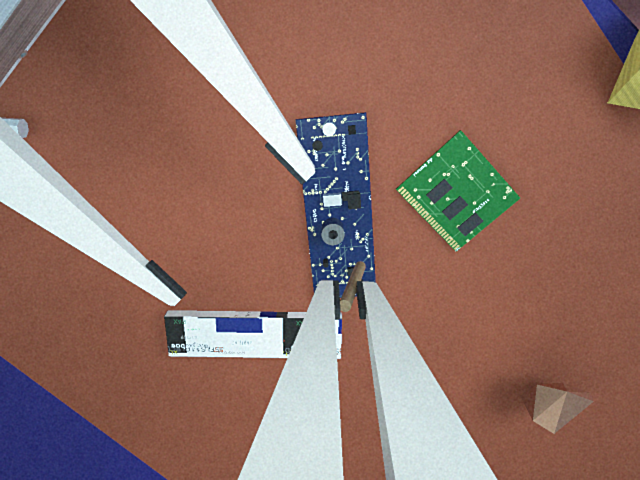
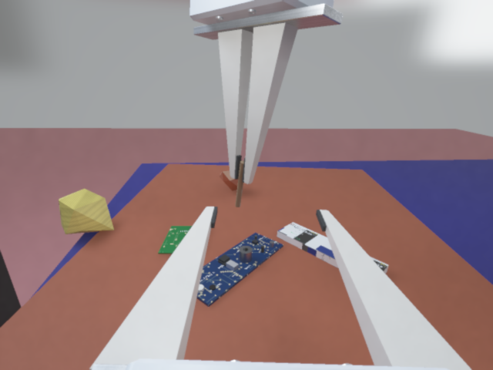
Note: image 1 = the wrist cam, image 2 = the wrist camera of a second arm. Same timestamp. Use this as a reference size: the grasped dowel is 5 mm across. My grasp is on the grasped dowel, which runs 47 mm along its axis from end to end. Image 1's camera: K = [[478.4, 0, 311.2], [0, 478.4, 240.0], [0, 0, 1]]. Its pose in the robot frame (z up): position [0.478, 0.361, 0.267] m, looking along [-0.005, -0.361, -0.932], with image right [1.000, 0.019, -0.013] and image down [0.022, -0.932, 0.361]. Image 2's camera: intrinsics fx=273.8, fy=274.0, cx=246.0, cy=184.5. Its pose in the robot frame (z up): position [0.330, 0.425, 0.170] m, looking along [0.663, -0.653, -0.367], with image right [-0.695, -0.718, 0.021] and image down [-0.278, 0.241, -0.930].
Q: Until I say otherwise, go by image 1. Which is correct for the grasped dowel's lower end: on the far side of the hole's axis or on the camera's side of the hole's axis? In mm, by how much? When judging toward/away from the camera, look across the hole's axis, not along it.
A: far side, 2 mm

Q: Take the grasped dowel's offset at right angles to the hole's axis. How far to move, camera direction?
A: 2 mm toward the camera.

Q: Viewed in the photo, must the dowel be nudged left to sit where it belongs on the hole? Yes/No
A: Yes

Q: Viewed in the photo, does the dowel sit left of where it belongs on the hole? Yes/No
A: No

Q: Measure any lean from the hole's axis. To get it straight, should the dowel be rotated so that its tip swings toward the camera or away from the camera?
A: Toward the camera

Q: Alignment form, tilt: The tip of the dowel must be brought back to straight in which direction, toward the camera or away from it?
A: The tip must be brought back 6° toward the camera.

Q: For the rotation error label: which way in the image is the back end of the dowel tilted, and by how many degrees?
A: Left, 11°

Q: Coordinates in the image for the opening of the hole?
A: (333, 234)

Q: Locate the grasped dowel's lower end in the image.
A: (360, 266)

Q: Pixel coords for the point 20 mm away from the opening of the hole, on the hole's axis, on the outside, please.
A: (334, 248)

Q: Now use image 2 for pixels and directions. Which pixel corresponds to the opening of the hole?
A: (245, 249)

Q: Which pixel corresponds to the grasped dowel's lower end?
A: (237, 205)

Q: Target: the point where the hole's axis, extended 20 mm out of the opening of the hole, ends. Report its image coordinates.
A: (246, 231)

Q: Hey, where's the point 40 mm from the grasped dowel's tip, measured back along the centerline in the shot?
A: (242, 169)

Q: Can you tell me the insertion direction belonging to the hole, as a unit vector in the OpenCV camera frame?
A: [-0.02, 0.93, 0.37]

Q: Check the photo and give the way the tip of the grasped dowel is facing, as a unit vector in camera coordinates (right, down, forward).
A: [-0.12, 0.83, 0.55]

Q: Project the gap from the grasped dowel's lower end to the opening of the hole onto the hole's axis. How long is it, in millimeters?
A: 43 mm

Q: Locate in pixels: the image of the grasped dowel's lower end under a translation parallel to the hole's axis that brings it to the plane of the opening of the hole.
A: (237, 244)

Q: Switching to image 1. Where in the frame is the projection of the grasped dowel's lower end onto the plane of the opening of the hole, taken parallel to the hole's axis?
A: (354, 235)

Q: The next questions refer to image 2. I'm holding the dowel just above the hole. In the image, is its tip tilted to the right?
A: No

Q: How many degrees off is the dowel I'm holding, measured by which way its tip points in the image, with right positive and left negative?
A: -5°
